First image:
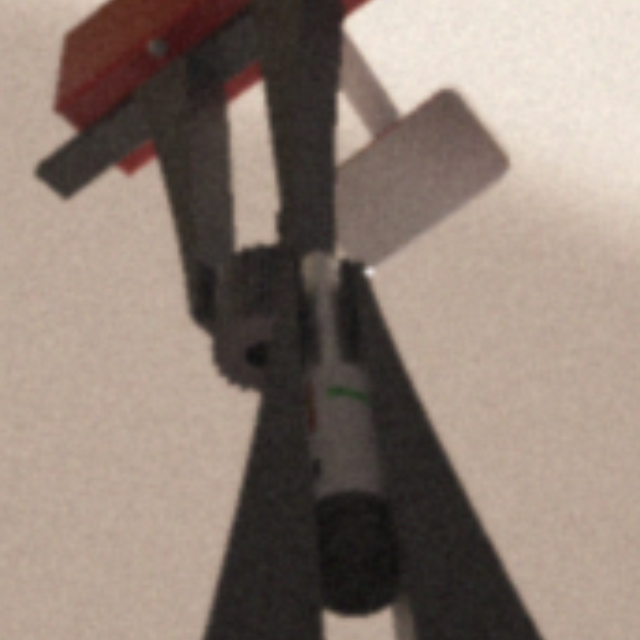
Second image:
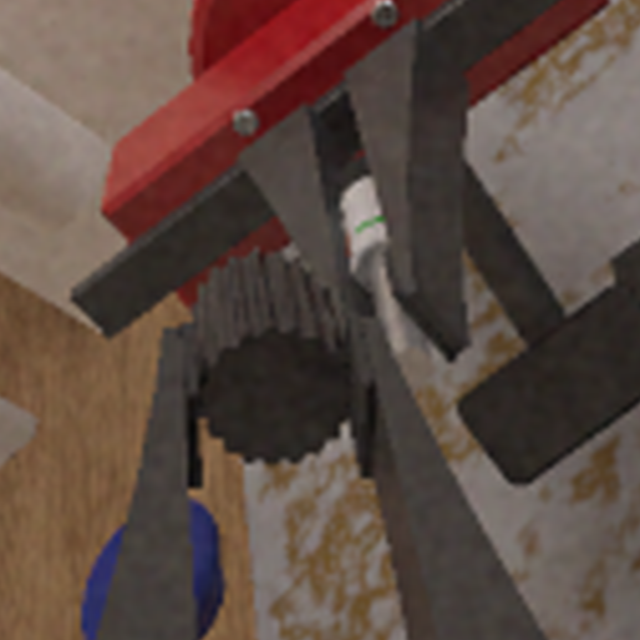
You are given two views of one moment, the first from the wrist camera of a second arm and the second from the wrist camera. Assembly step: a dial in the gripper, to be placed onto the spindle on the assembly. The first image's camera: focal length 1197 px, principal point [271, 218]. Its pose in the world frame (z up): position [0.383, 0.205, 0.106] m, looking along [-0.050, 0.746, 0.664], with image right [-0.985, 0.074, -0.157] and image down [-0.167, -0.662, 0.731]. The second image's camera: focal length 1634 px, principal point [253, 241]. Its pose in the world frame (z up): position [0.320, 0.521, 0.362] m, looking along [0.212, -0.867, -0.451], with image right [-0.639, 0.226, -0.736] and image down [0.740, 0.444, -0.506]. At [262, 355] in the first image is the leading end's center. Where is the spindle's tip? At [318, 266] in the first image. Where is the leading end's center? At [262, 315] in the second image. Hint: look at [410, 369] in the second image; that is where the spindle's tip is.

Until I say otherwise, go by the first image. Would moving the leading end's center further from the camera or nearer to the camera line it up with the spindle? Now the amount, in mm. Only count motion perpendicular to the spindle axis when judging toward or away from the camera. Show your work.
Leading end at [262, 355], spindle at [318, 266]
Gap along the axis ≈ 0.7 mm
Pushed straight on, it lands at [262, 357]
Its miss has a component of 86.5 px further from the camera
Scale that way ≈ 4.83 px/mm
Offset = 86.5 / 4.83 = 17.9 mm
Answer: Nearer, 17.9 mm

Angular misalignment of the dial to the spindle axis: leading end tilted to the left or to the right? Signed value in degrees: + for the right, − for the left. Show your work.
Leading end at [262, 355]
20 mm back along its center line: [263, 289]
If it were straight, that would be at [259, 293]
The difference has a component of 4.2 px to the right
At about 5.28 px/mm, that's 4.2 / 5.28 = 0.8 mm
Its rear end leans asin(0.8 / 20) = 2° that way, so its leading end points to the left
Answer: -2

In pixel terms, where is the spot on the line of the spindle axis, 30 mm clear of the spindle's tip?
[308, 183]

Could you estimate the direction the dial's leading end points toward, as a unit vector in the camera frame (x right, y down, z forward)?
[-0.01, 0.53, -0.85]

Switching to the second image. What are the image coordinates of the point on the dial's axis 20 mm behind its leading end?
[275, 387]

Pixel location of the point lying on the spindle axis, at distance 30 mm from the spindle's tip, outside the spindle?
[437, 486]

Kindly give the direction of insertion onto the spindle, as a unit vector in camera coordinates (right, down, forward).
[-0.01, -0.37, 0.93]

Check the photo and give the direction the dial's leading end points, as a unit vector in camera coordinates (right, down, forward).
[-0.07, -0.38, 0.92]

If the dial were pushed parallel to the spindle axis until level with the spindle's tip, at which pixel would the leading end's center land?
[261, 313]

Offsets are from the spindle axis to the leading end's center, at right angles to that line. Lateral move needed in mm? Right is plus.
17.9 mm

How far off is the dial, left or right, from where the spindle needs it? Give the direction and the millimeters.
17.9 mm left
